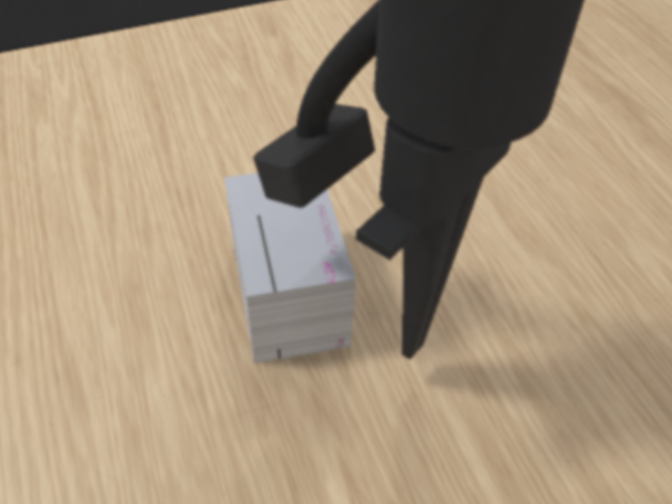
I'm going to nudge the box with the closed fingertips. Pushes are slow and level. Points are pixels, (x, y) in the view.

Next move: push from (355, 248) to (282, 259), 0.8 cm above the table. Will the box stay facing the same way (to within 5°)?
No
